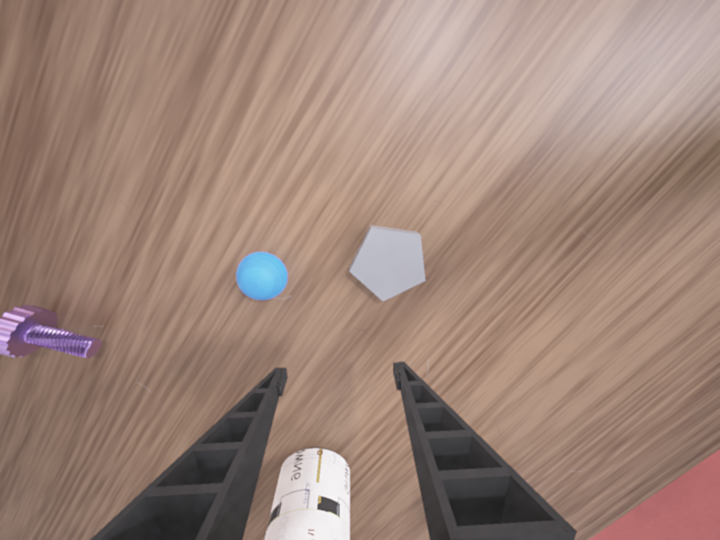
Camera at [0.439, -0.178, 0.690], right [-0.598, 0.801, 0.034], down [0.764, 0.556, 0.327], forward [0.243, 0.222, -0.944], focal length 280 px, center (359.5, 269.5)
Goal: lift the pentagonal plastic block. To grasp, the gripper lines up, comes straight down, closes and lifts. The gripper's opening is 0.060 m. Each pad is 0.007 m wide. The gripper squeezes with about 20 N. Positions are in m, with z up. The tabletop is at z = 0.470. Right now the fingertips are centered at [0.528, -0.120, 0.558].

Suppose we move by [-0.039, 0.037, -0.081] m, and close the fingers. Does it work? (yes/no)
no

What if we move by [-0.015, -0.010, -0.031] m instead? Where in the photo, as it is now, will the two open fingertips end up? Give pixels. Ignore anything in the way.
[296, 317] and [388, 313]

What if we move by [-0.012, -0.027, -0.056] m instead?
[281, 291] and [363, 287]

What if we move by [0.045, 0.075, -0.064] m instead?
[348, 398] and [416, 394]

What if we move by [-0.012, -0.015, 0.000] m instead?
[274, 344] and [384, 339]

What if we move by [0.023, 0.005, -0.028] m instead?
[283, 370] and [371, 366]

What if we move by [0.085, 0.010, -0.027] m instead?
[245, 431] and [326, 427]

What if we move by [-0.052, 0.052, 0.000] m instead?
[415, 353] and [520, 348]

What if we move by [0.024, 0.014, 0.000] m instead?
[285, 410] and [385, 405]
